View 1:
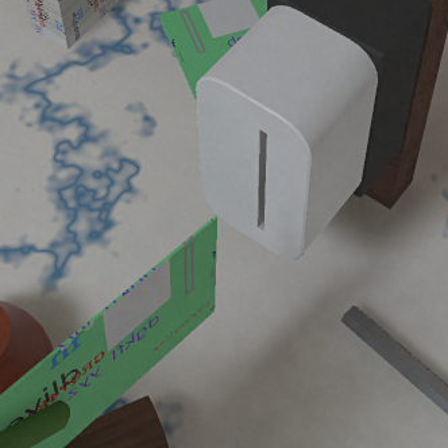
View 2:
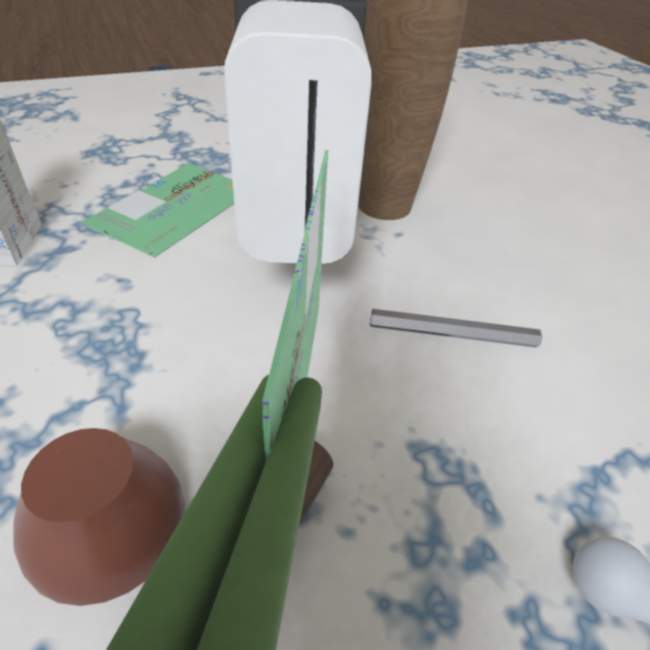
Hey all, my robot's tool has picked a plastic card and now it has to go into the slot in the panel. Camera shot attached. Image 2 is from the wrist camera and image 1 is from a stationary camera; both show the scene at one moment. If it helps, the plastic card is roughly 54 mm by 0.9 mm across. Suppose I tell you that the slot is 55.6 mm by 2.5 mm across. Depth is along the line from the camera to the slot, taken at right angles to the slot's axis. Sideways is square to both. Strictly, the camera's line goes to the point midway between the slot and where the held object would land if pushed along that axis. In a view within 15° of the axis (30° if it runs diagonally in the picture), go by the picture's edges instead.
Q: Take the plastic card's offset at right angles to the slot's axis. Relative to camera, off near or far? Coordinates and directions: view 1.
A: Far
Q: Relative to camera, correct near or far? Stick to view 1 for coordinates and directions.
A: Near
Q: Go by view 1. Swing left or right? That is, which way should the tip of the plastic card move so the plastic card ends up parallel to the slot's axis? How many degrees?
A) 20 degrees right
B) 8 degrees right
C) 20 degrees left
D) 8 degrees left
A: D
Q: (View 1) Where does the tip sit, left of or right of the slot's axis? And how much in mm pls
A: 5.8 mm right
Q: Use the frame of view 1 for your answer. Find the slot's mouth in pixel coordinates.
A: [261, 184]
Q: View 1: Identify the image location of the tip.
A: [215, 266]
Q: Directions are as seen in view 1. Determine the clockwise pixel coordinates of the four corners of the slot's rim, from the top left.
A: [259, 129], [266, 134], [263, 232], [257, 228]
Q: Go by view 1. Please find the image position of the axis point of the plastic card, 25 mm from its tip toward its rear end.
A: [154, 319]
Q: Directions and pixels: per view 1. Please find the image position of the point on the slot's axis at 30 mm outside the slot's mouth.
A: [201, 252]
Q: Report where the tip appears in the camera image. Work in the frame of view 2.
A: [321, 239]
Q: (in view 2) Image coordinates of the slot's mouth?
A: [310, 170]
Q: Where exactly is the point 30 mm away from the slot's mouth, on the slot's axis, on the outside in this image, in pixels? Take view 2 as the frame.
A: [310, 222]
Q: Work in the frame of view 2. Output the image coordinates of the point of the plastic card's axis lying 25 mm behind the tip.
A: [311, 290]
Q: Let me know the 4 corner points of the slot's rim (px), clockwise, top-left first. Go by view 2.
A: [308, 80], [317, 80], [311, 242], [304, 242]
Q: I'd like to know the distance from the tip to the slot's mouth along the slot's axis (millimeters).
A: 28.0
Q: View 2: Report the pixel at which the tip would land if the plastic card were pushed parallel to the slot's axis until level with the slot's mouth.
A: [320, 191]
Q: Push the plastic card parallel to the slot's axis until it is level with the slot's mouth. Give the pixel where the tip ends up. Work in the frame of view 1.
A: [270, 202]
